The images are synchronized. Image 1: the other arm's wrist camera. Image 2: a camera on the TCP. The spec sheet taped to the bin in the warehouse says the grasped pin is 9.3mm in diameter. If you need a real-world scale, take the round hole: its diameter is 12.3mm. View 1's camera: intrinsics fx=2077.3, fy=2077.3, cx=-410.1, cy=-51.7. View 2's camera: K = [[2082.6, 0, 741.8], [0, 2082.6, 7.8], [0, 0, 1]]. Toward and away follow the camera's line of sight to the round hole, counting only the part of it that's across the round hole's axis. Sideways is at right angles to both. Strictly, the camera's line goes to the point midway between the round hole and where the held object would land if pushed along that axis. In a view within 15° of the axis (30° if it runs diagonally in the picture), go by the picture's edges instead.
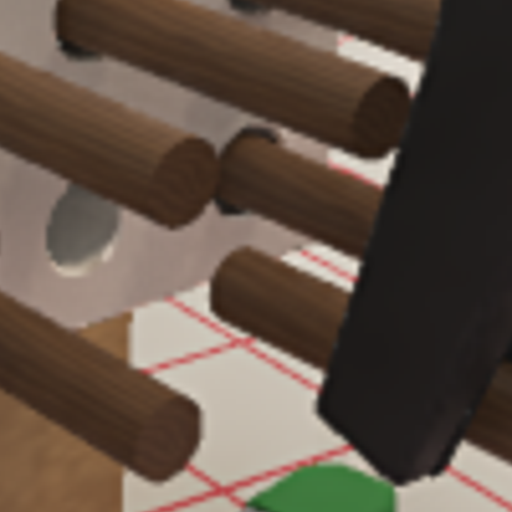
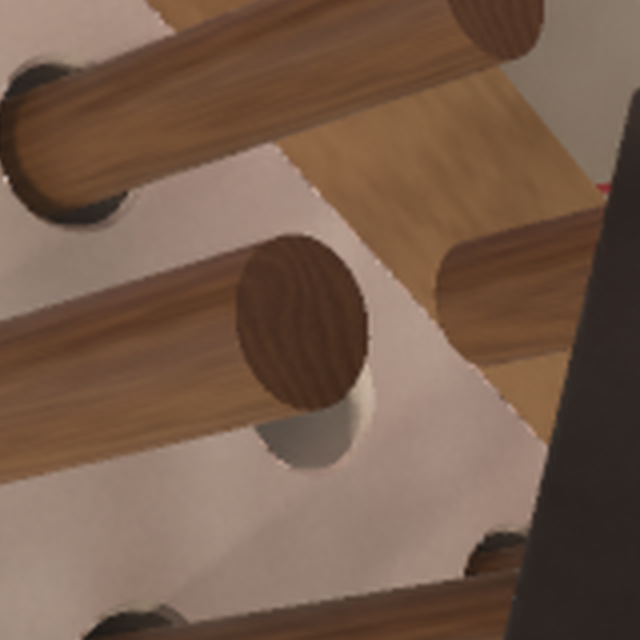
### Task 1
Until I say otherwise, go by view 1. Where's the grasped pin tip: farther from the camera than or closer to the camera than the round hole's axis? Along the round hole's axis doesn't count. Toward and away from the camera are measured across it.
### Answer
Farther

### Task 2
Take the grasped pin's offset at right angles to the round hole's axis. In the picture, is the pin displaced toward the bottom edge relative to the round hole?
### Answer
No

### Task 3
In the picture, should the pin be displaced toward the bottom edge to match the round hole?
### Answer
Yes

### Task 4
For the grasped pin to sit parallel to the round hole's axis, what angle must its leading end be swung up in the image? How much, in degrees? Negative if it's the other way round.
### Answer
+1
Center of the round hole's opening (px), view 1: (87, 224)
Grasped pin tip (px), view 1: (237, 285)
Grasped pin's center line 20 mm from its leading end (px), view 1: (379, 352)
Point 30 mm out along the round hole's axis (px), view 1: (278, 321)
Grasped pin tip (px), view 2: (480, 302)
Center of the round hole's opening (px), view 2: (311, 390)
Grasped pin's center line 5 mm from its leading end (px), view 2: (531, 290)
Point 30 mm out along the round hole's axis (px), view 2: (605, 318)
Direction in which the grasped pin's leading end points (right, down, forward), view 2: [-0.80, 0.25, 0.54]
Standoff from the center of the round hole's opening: 20.7 mm
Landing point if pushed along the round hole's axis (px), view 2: (284, 353)
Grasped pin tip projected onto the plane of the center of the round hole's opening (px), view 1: (109, 221)
